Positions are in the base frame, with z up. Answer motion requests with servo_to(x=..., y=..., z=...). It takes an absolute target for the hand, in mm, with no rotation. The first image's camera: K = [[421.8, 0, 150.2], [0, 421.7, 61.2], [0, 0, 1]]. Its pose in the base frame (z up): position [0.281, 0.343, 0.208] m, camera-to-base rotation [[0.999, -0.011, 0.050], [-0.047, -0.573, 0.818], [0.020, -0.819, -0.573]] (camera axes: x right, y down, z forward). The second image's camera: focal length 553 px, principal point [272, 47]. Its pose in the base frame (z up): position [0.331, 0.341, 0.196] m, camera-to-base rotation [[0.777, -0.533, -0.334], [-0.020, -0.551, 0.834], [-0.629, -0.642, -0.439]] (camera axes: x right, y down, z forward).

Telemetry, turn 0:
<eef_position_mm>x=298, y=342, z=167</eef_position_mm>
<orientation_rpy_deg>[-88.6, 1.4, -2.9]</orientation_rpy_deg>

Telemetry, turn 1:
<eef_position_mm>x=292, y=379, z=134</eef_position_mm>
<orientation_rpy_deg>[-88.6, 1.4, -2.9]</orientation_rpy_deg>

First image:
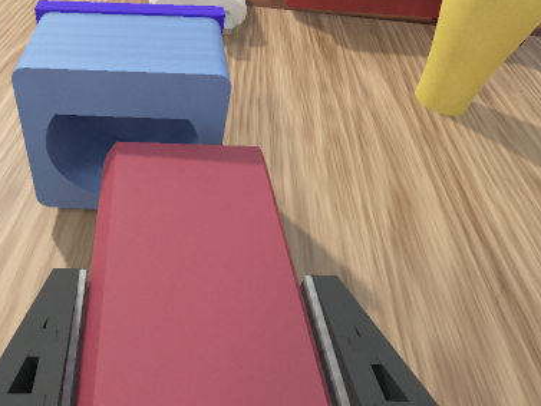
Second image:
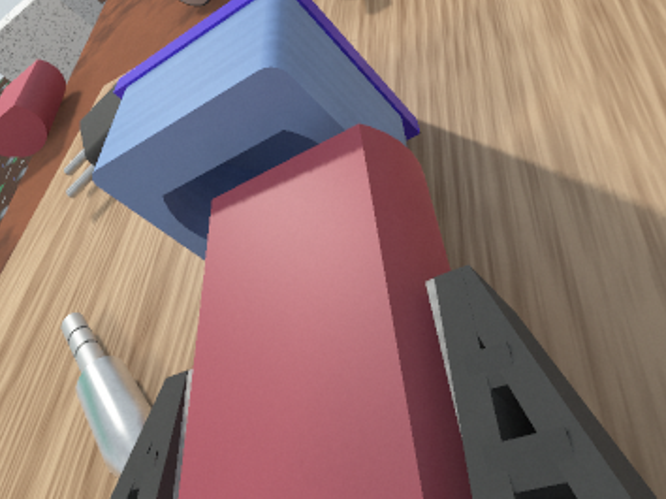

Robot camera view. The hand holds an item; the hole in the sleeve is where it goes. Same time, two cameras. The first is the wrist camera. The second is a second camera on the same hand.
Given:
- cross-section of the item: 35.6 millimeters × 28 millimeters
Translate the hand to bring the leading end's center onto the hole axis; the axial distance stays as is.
servo_to(x=278, y=380, z=134)

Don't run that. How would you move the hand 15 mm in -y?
servo_to(x=292, y=364, z=134)
